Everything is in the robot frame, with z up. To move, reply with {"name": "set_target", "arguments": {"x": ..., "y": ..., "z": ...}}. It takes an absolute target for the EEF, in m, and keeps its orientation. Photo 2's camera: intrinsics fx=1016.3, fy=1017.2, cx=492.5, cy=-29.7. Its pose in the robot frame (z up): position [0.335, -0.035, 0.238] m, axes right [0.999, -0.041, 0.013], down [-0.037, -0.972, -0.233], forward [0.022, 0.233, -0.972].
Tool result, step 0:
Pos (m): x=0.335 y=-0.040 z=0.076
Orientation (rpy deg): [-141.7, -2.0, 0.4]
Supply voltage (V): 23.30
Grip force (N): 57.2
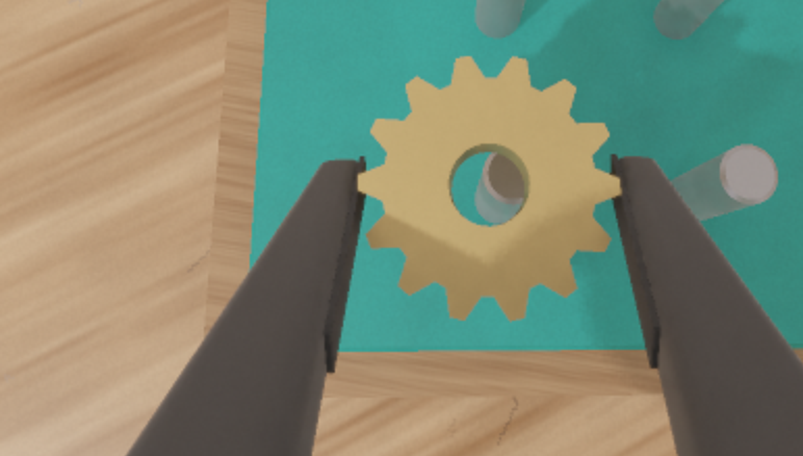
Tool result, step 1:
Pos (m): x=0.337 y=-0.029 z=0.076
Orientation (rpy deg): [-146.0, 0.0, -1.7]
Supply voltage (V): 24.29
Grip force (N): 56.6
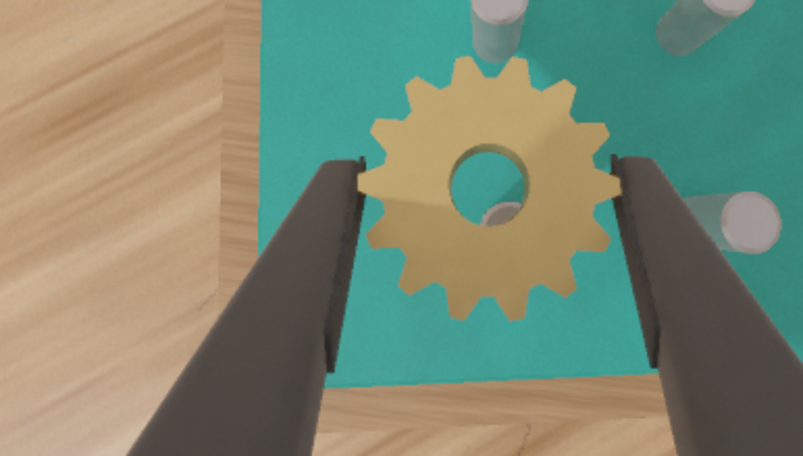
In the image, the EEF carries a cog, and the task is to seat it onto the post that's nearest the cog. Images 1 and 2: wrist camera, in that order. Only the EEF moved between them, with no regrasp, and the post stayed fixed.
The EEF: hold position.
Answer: {"name": "set_target", "arguments": {"x": 0.337, "y": -0.029, "z": 0.076}}

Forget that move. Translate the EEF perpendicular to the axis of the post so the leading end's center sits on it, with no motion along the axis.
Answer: {"name": "set_target", "arguments": {"x": 0.341, "y": -0.036, "z": 0.076}}

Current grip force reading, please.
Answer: 56.6 N

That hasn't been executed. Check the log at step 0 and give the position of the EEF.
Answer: x=0.335 y=-0.040 z=0.076
